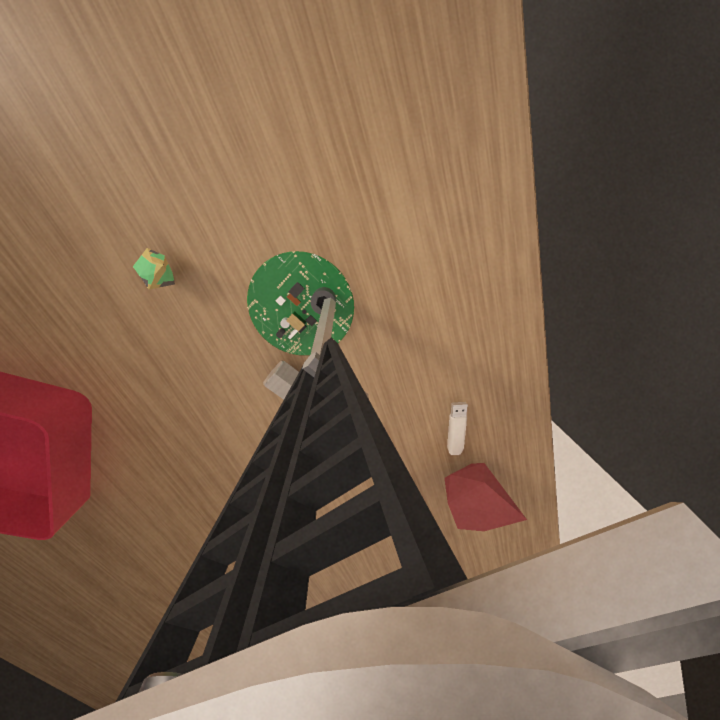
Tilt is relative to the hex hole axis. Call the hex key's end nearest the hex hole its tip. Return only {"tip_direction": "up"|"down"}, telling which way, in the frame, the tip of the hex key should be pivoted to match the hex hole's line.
{"tip_direction": "down"}
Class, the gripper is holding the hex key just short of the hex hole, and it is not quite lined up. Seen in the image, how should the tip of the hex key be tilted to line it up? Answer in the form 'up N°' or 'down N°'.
down 5.9°
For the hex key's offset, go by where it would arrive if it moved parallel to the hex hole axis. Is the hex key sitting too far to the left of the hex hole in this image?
No
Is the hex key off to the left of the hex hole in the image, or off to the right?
It's off to the right.
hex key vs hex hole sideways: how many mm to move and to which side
4.3 mm, left
